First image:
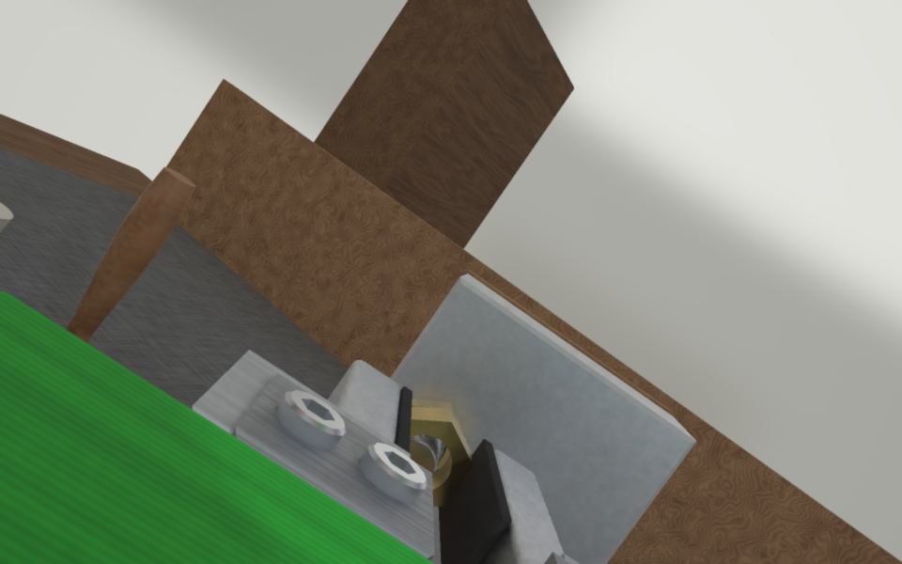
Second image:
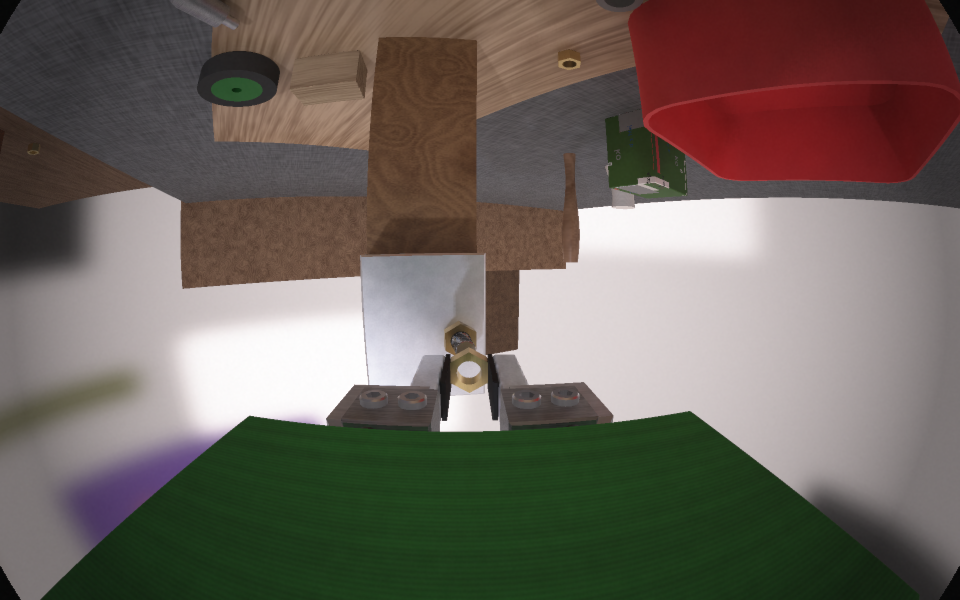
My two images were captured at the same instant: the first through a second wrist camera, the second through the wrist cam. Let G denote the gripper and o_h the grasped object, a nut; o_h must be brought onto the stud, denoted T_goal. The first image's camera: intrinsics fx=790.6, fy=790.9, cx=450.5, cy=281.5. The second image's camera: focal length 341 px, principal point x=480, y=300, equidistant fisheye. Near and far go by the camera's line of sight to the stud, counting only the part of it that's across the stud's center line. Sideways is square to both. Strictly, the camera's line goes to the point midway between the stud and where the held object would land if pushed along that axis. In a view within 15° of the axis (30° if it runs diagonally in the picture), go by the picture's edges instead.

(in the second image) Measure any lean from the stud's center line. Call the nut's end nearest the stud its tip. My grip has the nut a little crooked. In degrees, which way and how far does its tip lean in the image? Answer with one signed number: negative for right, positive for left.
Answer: -8°
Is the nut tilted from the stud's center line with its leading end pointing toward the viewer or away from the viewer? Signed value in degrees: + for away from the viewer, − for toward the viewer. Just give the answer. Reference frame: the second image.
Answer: 4
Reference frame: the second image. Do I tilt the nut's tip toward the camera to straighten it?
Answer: Yes.
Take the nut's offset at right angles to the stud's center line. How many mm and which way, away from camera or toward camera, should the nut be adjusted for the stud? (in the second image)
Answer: 4.2 mm toward the camera.
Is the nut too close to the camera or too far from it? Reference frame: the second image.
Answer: Too far
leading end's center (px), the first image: x=422, y=447
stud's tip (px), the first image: x=412, y=464
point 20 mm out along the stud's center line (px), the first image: x=392, y=503
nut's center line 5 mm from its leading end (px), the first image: x=422, y=458
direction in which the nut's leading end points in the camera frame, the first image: [-0.03, -0.13, 0.99]
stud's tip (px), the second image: x=466, y=351
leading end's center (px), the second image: x=469, y=366
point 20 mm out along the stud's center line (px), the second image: x=475, y=369
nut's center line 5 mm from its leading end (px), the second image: x=469, y=371
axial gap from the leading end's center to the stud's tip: 4.7 mm
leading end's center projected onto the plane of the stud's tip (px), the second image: x=467, y=362
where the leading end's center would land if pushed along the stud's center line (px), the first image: x=426, y=440
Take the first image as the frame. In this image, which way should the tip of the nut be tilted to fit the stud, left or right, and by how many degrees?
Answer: Right, 9 degrees
